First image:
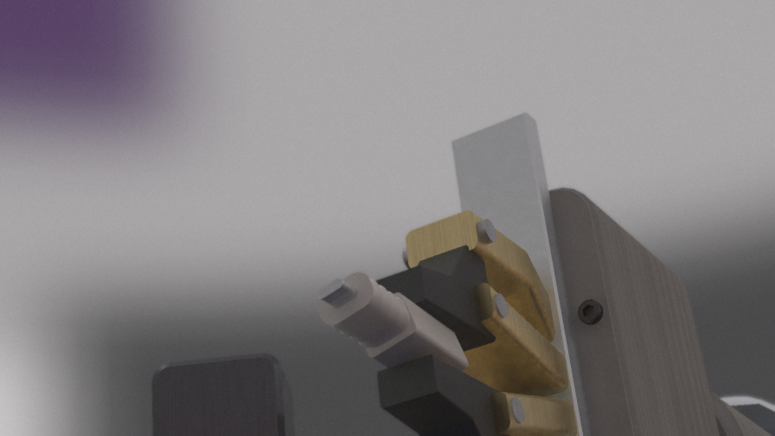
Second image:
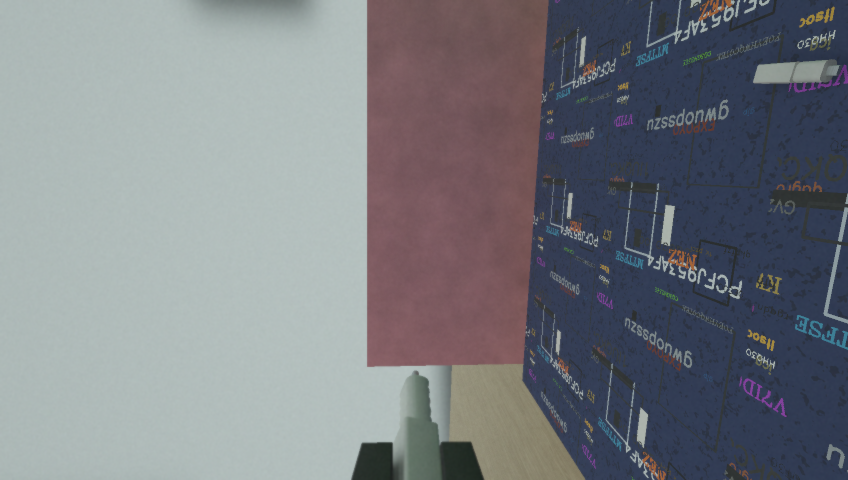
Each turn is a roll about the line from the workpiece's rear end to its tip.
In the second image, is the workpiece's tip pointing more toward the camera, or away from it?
Away

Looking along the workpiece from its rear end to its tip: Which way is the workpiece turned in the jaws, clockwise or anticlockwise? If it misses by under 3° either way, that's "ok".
Clockwise

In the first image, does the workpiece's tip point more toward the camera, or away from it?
Toward
